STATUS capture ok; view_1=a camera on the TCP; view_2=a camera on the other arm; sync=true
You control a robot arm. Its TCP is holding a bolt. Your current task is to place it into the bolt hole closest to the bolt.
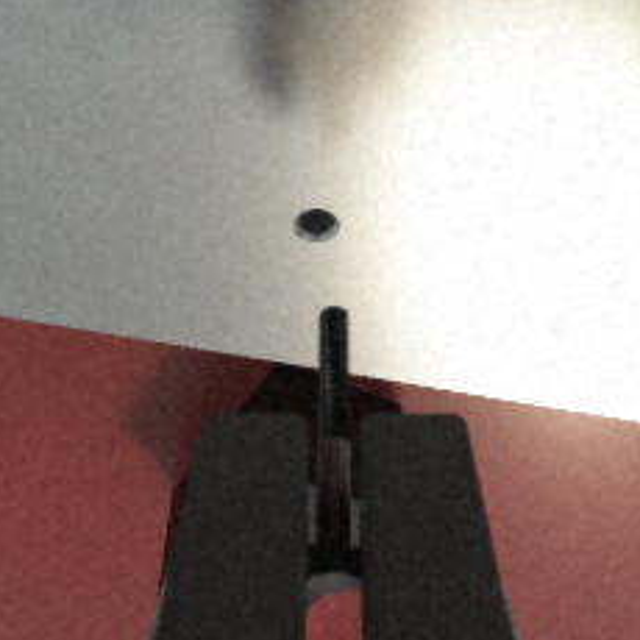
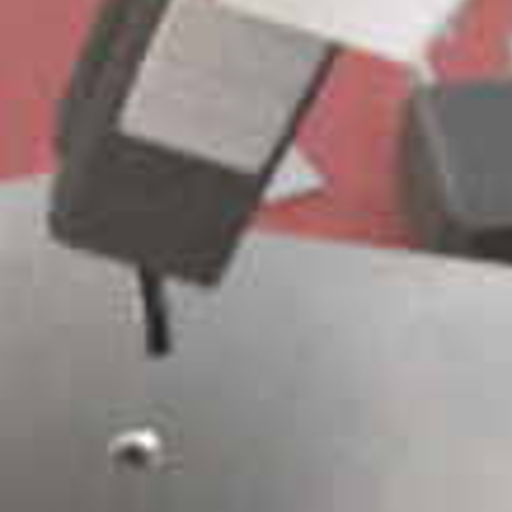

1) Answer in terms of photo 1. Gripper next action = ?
Tilt the bolt's tail end 7.0° nearer to the camera, pivoting on its tip. Shift the bolt 1.9 mm to the left and 2.1 mm further from the camera. Then slide it straight in.
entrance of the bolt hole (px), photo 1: (316, 225)
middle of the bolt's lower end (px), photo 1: (334, 313)
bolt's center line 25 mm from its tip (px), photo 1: (333, 580)
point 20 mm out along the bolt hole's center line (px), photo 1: (313, 373)
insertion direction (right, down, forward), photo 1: [0.00, -0.58, 0.81]
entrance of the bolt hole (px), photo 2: (135, 449)
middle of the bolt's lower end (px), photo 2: (157, 349)
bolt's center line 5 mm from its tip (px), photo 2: (152, 308)
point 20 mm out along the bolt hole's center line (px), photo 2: (137, 291)
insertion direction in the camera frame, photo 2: [0.07, 0.74, 0.67]
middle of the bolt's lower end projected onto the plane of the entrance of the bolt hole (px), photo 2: (155, 462)
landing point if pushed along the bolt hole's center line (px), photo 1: (334, 212)
